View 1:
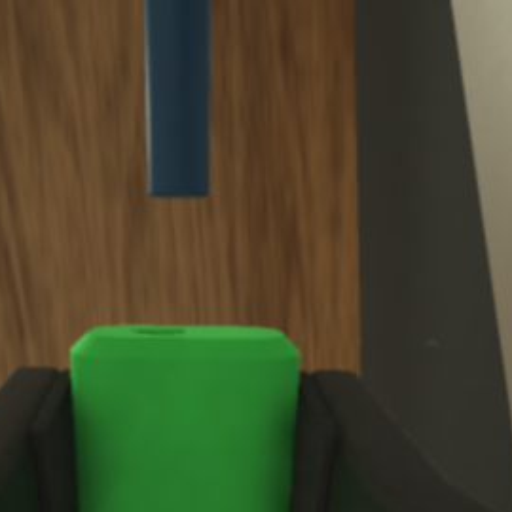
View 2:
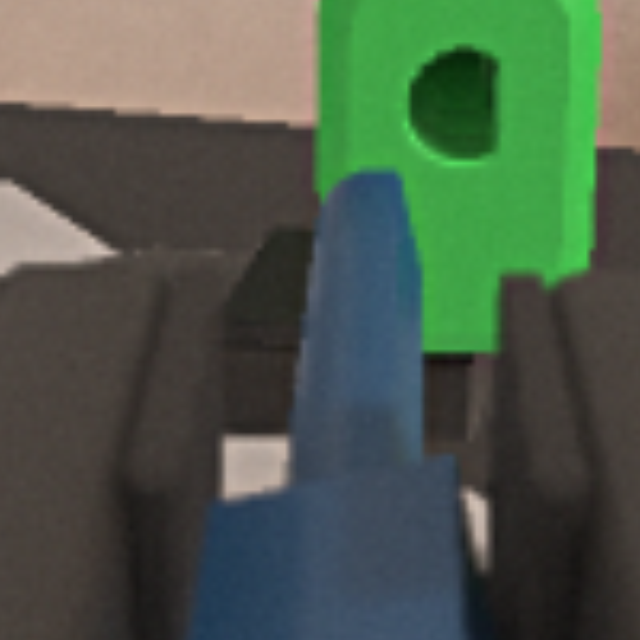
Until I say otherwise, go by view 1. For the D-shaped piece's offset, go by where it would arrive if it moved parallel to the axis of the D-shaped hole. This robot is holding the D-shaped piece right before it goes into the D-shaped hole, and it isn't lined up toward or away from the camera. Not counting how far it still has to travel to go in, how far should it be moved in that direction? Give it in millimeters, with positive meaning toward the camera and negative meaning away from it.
-5.9 mm
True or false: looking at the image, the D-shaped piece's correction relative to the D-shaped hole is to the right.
False
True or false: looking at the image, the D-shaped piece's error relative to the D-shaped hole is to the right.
True
